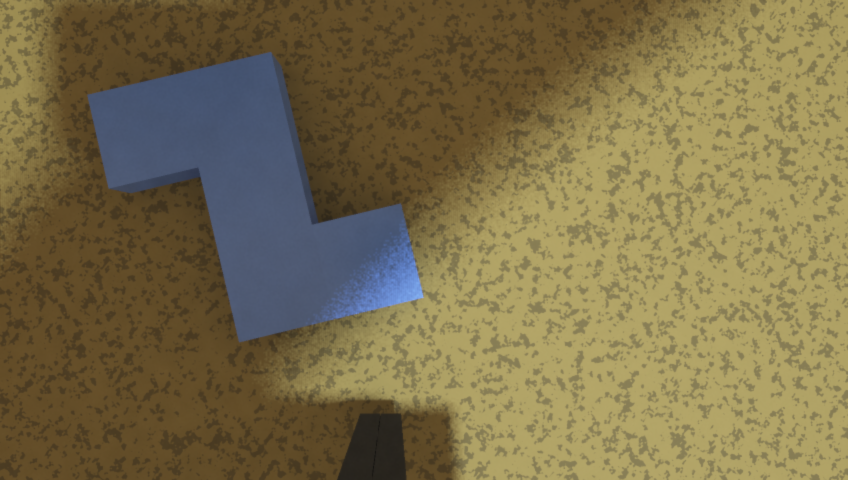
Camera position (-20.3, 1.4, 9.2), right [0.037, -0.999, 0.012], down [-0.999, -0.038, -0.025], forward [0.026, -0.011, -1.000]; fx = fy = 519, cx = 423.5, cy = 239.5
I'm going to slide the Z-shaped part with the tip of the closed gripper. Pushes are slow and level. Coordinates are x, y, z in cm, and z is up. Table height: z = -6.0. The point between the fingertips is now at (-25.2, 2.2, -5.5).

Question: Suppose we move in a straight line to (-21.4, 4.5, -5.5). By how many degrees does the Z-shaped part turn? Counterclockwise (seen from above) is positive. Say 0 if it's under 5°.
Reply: 0

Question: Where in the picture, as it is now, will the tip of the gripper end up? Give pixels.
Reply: (307, 287)

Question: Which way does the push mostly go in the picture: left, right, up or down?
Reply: up

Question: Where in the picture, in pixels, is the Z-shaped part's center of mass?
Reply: (261, 198)

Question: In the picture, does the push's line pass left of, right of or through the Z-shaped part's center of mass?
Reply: Through it

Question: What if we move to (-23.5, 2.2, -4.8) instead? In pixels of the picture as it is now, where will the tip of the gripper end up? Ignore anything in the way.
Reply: (381, 371)

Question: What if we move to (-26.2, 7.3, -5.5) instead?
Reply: (197, 456)
